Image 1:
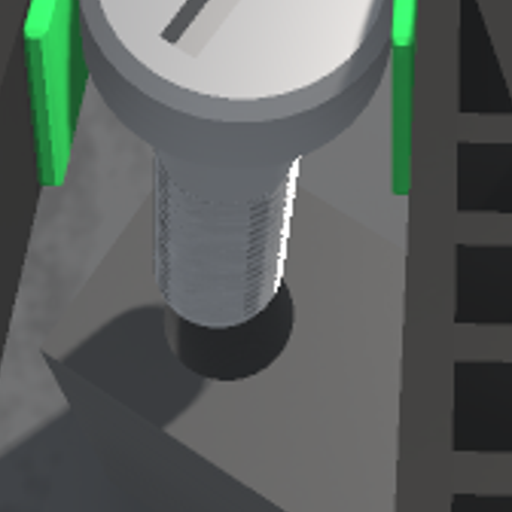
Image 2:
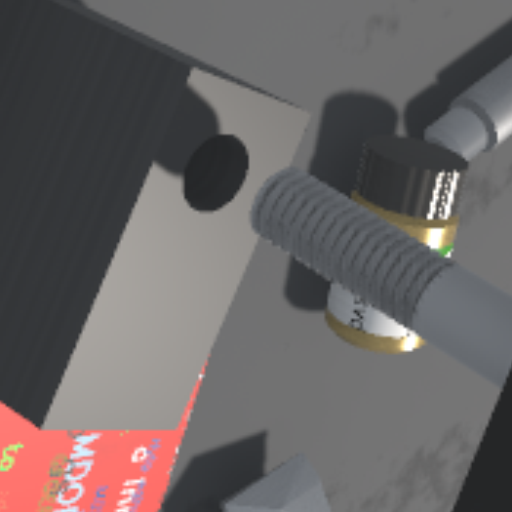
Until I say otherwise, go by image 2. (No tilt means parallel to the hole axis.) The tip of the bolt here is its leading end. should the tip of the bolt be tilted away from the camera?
yes
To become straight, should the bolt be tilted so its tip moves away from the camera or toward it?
It should be tilted so its tip moves away from the camera.
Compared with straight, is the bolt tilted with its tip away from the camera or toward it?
It's tilted with its tip toward the camera.
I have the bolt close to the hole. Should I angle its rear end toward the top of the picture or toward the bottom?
Top
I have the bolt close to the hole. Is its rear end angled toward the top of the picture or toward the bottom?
Bottom
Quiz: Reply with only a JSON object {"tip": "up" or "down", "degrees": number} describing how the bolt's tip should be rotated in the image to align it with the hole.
{"tip": "down", "degrees": 4}
